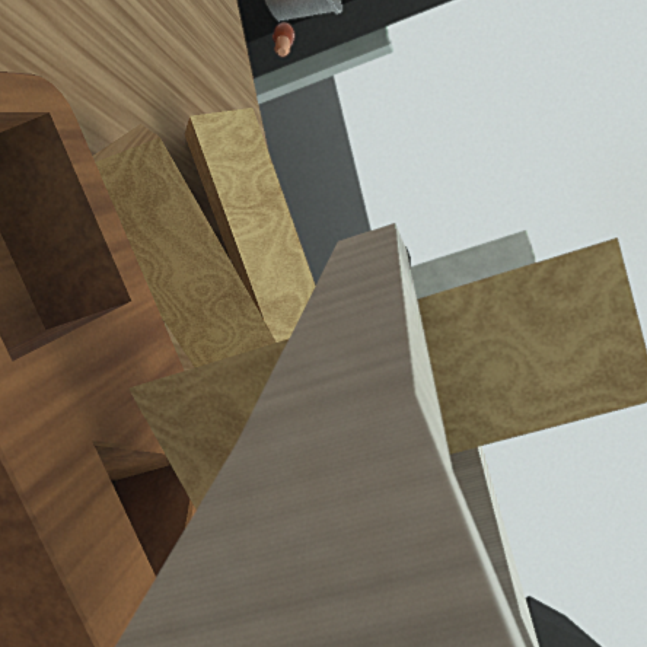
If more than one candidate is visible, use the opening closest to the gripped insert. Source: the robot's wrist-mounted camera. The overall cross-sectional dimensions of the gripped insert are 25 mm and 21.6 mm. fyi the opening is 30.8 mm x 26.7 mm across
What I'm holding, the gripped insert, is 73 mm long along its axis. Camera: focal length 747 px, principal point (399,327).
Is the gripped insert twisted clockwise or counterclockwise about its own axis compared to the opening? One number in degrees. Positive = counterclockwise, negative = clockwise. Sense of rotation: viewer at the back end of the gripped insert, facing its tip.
8
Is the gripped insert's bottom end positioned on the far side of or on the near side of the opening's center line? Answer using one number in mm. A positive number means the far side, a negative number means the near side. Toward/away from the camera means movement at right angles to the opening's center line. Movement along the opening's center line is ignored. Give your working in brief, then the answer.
Tip at (182,431), opening at (160,502)
Gap along the axis ≈ 10.1 mm
Pushed straight in, it lands at (128,447)
Its miss has a component of 17.6 px to the near side
Scale that way ≈ 3.43 px/mm
Offset = 17.6 / 3.43 = 5.1 mm
Answer: -5.1
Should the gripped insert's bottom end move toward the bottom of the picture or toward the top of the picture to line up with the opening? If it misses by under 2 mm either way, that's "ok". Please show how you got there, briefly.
Tip at (182,431), opening at (160,502)
Gap along the axis ≈ 10.1 mm
Pushed straight in, it lands at (128,447)
Its miss has a component of 61.4 px toward the top of the picture
Scale that way ≈ 5.96 px/mm
Offset = 61.4 / 5.96 = 10.3 mm
Answer: Down
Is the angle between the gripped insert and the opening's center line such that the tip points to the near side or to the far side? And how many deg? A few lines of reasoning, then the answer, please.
If it were straight, the gripped insert would be seen about 60° from end-on
It's seen about 60° from end-on
Its back end leans 60 - 60 = 0°
Answer: 0 degrees
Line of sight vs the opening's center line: 58 degrees
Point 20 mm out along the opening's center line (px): (265,473)
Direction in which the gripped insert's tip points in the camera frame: [-0.94, 0.28, 0.21]
